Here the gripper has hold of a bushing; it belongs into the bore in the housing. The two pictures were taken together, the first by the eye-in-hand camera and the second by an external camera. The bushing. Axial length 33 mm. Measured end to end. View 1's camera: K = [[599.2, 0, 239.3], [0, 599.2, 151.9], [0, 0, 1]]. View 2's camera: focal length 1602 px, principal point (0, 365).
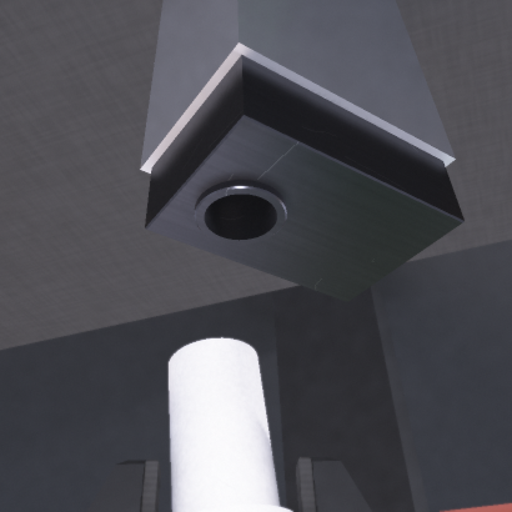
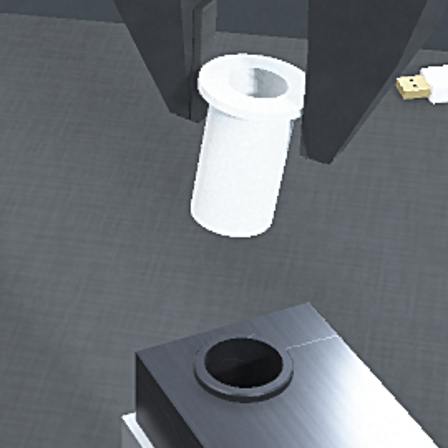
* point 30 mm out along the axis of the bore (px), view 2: (250, 258)
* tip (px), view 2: (231, 213)
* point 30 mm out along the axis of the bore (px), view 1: (243, 327)
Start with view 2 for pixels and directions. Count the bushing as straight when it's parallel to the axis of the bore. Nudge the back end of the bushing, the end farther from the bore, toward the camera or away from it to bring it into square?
Toward the camera
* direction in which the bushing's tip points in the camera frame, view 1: [-0.11, -0.65, 0.76]
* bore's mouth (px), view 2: (243, 362)
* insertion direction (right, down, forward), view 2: [0.05, 0.77, 0.64]
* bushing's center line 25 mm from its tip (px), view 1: (225, 497)
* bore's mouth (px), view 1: (240, 218)
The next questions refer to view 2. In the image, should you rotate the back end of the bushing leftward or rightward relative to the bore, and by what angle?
Leftward, 7.0°
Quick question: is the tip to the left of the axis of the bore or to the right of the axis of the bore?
left
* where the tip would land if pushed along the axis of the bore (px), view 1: (215, 213)
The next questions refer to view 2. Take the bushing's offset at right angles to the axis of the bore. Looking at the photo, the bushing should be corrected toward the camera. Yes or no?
Yes
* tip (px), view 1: (213, 363)
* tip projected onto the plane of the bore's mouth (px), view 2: (224, 348)
